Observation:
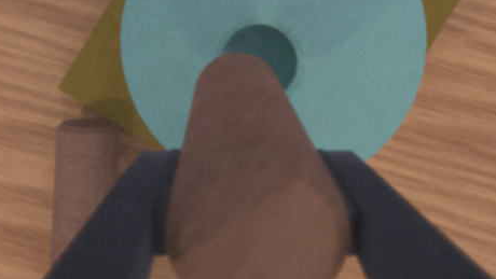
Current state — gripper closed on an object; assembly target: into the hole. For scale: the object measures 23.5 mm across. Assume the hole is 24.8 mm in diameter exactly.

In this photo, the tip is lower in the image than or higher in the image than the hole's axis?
Lower

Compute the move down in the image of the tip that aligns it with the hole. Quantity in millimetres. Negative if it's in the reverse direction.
-7.0

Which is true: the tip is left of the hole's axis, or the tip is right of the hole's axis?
Left

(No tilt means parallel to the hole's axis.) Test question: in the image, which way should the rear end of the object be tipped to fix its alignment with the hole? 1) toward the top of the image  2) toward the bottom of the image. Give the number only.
1

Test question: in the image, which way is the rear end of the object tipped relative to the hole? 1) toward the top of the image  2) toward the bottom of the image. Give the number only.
2

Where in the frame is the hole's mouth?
[260, 63]

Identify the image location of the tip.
[237, 93]

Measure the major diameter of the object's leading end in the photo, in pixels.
71 px

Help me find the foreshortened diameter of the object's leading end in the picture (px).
68 px

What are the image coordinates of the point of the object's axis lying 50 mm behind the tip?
[246, 157]

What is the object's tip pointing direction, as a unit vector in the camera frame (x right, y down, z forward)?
[0.00, -0.13, 0.99]

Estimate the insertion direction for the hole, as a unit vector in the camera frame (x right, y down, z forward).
[-0.02, -0.02, 1.00]

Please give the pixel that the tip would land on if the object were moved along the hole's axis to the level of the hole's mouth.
[233, 85]

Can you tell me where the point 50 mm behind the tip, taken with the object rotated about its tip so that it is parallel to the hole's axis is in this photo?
[251, 127]
